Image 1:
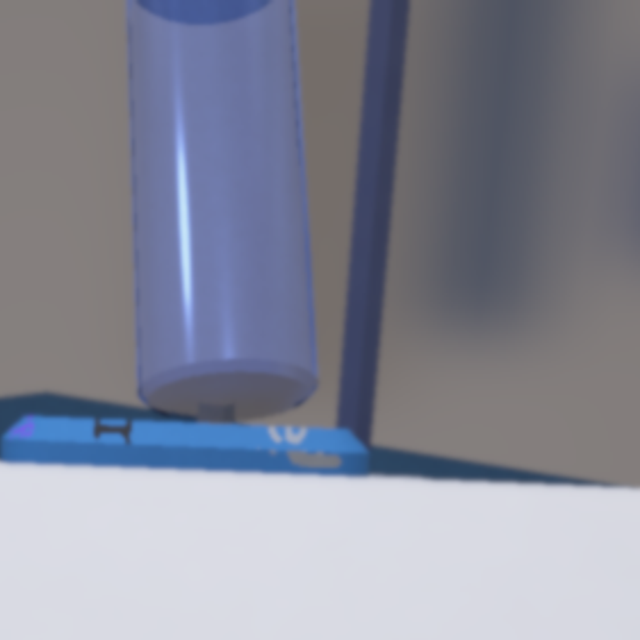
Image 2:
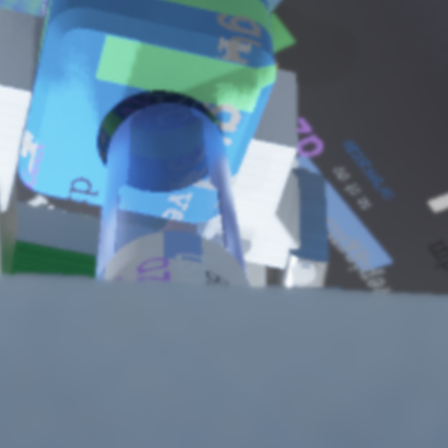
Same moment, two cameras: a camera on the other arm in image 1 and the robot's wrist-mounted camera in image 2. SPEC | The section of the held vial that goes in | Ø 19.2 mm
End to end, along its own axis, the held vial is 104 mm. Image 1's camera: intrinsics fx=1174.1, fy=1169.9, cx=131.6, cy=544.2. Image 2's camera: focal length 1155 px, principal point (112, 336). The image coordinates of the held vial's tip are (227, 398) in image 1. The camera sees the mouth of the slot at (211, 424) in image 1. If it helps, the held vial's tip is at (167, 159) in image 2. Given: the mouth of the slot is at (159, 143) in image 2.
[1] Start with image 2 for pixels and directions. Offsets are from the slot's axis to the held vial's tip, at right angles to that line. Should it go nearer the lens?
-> Yes
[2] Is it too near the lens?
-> No
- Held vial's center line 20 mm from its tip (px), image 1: (219, 225)
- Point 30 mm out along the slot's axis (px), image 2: (157, 269)
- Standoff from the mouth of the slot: 2.8 mm
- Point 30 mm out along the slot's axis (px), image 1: (225, 137)
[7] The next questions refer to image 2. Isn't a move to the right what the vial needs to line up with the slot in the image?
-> No
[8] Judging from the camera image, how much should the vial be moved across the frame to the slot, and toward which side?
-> 1.3 mm toward the left
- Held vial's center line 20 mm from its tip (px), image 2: (168, 206)
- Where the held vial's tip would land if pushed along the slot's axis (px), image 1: (226, 424)
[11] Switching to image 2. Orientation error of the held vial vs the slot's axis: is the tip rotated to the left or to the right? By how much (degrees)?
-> Left, 1 degree
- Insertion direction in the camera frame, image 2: [0.03, -0.72, 0.69]
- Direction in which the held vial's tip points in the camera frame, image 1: [0.03, 0.98, -0.19]
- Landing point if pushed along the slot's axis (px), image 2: (167, 149)
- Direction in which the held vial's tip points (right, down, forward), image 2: [0.03, -0.48, 0.88]
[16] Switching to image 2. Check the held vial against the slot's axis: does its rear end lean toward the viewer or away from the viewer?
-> Toward
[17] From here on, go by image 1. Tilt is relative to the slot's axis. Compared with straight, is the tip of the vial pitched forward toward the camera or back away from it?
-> The tip is pitched forward toward the camera.
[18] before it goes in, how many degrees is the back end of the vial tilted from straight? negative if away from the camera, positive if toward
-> -17°
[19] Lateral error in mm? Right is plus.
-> 1.6 mm
